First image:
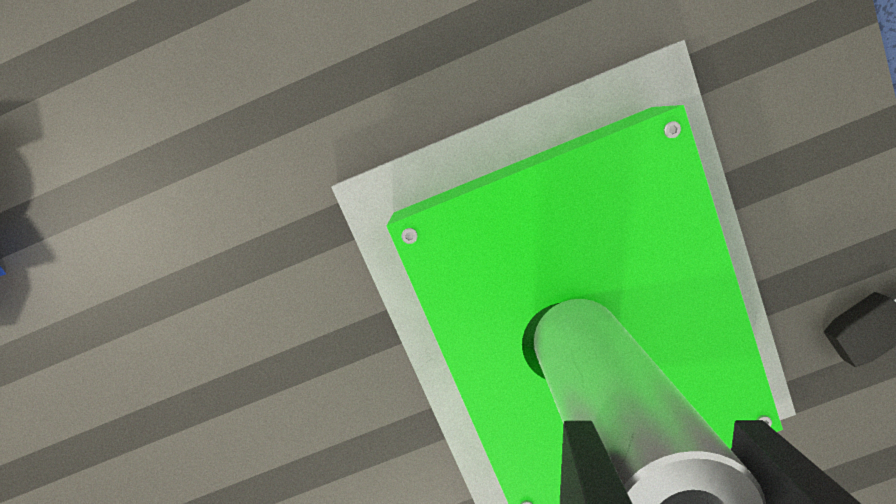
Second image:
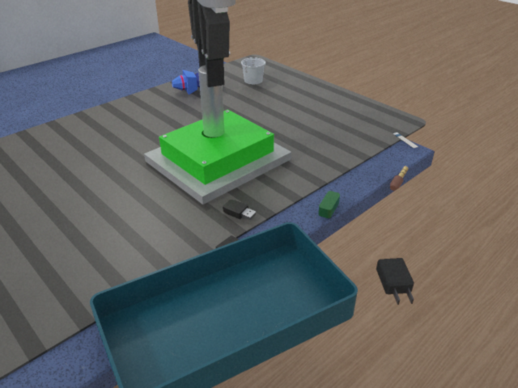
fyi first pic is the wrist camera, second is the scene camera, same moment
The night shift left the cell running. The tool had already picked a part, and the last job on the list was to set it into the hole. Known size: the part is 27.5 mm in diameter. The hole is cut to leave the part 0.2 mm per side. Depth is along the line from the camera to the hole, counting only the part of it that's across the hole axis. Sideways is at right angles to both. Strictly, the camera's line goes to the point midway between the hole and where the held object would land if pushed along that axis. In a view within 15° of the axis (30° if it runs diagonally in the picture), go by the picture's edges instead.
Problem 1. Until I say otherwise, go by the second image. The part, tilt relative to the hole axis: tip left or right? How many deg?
0°

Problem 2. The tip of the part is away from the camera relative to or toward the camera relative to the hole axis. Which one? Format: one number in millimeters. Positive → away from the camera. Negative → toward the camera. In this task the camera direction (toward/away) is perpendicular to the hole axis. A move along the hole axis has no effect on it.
-2.7

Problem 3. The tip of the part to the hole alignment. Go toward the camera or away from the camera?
Away
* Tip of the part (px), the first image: (577, 340)
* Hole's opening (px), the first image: (564, 343)
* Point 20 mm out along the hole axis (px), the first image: (579, 369)
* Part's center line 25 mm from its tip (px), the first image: (597, 374)
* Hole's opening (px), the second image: (212, 132)
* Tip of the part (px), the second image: (214, 131)
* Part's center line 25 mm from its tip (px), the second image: (213, 114)
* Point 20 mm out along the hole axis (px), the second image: (211, 118)
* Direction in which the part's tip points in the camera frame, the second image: [0.00, 0.80, 0.60]
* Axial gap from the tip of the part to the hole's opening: 2.6 mm
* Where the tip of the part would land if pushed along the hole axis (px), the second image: (214, 133)
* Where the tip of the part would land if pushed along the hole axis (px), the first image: (575, 337)
